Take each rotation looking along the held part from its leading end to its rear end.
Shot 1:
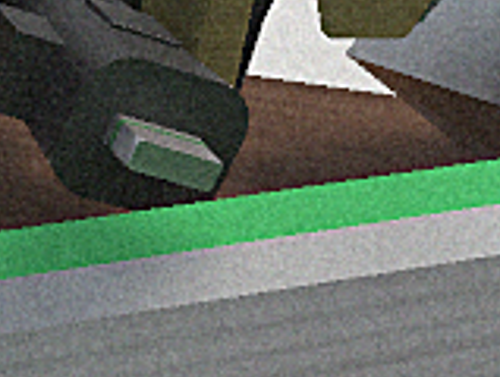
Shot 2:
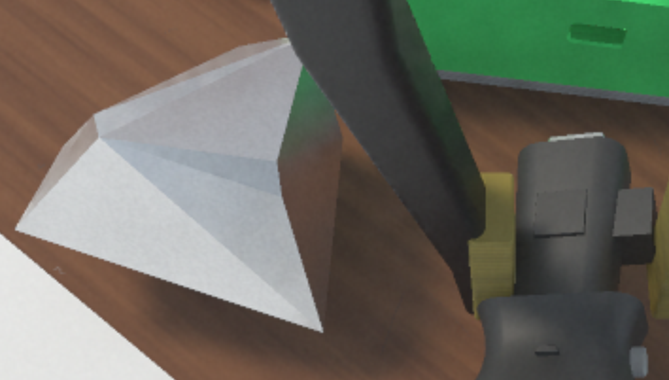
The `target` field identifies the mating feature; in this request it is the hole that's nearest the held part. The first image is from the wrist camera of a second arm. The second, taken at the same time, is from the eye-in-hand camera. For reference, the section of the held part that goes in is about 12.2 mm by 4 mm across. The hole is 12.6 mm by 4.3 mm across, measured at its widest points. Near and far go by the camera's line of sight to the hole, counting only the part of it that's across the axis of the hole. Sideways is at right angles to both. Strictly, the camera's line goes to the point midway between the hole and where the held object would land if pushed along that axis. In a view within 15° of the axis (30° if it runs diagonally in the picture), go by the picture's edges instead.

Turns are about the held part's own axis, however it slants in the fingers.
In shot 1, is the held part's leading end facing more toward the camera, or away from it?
Toward

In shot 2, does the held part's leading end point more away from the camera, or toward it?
Away

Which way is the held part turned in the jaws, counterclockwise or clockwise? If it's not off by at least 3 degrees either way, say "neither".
Clockwise
